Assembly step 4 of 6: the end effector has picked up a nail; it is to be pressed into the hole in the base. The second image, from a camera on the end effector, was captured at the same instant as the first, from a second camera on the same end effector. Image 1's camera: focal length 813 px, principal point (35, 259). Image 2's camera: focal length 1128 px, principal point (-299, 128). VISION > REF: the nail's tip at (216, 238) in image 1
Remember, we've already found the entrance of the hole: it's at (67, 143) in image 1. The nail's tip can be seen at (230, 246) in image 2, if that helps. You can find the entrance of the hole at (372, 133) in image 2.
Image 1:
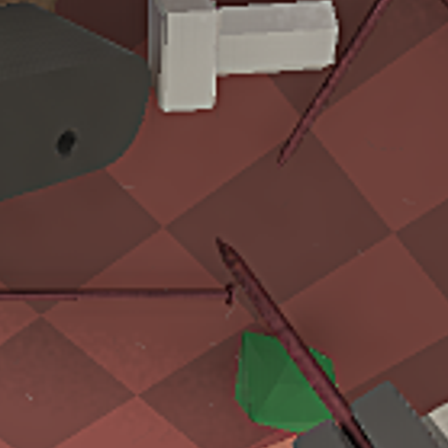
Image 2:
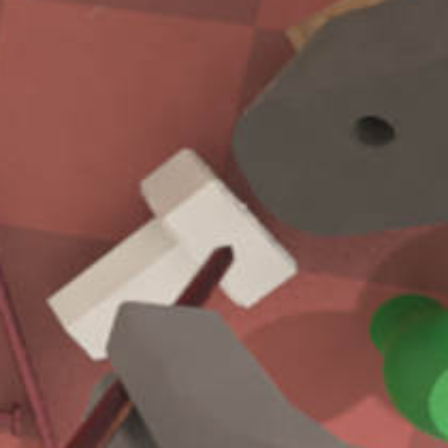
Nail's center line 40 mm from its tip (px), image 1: (347, 420)
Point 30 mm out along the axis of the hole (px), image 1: (182, 213)
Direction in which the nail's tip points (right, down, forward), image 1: [-0.37, -0.72, 0.59]
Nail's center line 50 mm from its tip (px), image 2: (121, 397)
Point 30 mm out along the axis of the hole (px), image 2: (293, 242)
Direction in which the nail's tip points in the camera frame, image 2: [0.59, -0.24, 0.77]
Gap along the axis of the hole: 35.5 mm
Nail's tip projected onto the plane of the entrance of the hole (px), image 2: (329, 119)
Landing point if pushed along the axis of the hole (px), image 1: (81, 154)
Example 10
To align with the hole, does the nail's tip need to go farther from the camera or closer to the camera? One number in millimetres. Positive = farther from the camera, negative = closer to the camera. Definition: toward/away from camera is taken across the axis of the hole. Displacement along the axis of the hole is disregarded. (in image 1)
-6.3
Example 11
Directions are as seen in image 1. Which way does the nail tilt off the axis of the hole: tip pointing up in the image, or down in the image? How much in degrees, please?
Up, 19°
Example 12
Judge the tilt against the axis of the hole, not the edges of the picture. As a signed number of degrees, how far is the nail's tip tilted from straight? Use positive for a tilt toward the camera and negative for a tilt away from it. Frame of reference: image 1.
-9°
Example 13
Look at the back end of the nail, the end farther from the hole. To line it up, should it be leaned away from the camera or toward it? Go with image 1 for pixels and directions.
Away
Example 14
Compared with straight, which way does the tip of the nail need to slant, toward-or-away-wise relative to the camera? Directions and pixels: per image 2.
Toward the camera
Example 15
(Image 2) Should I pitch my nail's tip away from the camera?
No.
